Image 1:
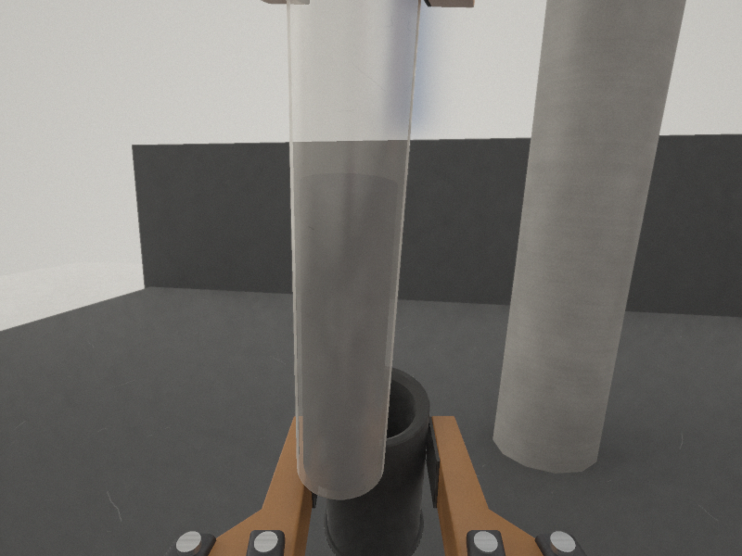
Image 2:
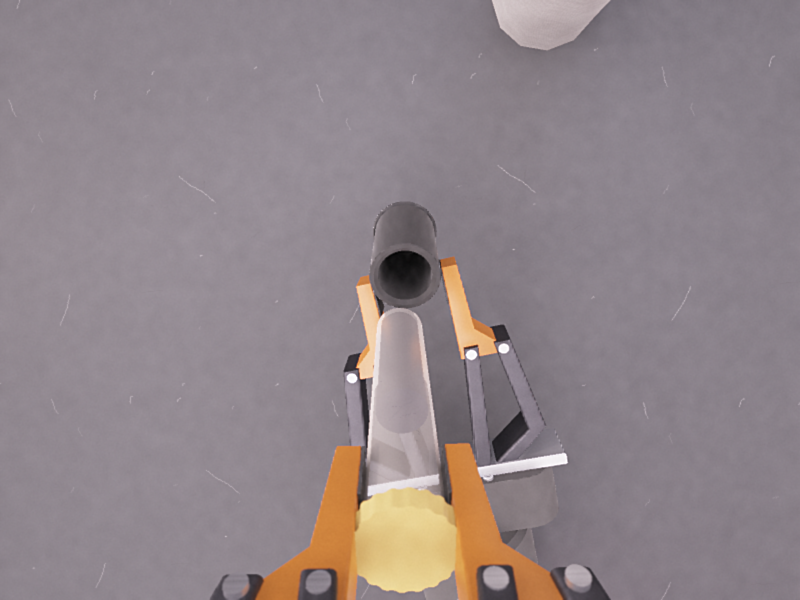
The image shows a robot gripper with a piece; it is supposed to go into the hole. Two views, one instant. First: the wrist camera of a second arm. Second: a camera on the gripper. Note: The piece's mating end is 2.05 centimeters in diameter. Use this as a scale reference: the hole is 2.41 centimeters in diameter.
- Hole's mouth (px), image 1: (374, 401)
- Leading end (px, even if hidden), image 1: (340, 466)
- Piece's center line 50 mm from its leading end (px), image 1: (346, 271)
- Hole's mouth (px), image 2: (405, 277)
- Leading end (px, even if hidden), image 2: (399, 327)
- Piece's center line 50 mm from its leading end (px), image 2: (401, 384)
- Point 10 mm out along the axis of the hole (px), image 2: (405, 287)
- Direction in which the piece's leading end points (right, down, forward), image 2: [-0.01, -0.35, 0.94]
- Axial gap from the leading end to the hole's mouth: 2.5 mm
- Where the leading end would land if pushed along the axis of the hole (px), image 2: (399, 325)
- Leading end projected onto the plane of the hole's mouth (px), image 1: (341, 472)
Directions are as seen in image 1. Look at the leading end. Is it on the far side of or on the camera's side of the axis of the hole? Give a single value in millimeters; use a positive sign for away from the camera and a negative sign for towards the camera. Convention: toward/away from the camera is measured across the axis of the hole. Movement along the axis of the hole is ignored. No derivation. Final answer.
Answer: -22.8
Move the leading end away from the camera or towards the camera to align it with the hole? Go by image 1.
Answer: Away
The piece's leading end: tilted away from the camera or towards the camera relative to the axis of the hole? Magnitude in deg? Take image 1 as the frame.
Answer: Towards, 7°
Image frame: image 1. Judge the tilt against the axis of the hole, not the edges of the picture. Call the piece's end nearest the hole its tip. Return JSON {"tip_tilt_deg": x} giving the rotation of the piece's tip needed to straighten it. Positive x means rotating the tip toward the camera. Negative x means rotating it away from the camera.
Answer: {"tip_tilt_deg": -7}
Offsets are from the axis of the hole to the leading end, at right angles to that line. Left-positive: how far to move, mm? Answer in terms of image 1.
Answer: -9.0 mm
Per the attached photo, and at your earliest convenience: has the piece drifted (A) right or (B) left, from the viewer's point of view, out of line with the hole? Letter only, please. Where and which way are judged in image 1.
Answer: B
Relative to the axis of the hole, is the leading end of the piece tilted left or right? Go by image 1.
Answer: Left
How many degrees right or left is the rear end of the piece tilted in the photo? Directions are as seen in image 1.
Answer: 3° right.
